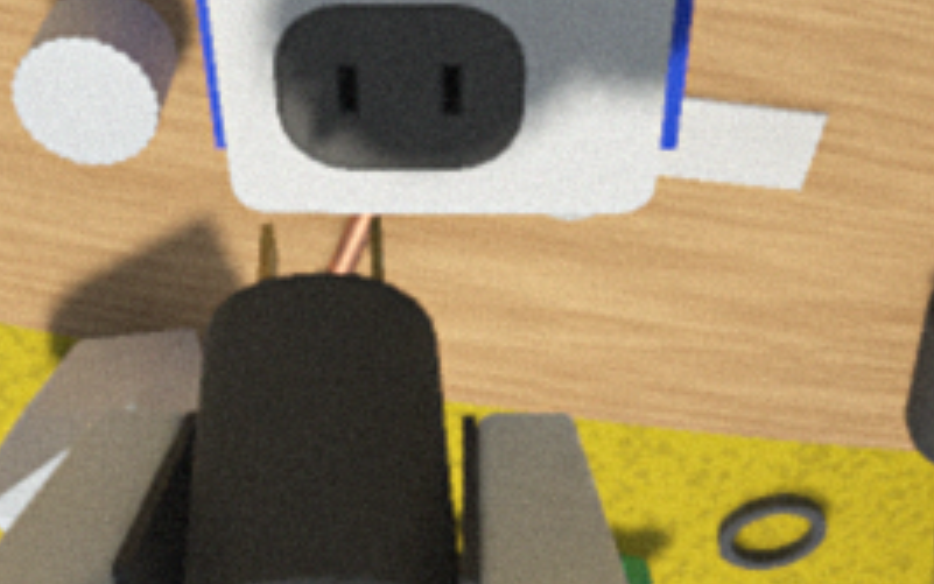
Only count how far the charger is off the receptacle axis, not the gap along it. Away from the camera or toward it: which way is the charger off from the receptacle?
away

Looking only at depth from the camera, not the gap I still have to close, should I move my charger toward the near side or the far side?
Toward the near side.

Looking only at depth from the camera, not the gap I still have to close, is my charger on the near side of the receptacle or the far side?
It's on the far side.

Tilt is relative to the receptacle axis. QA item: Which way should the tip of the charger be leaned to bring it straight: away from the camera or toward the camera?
The tip should be leaned 2° away from the camera.

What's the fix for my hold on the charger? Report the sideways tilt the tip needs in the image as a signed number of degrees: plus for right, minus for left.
5°

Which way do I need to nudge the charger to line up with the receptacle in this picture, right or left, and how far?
Right, 7 mm

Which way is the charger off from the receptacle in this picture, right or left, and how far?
Left, 7 mm

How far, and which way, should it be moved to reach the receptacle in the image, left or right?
7 mm right
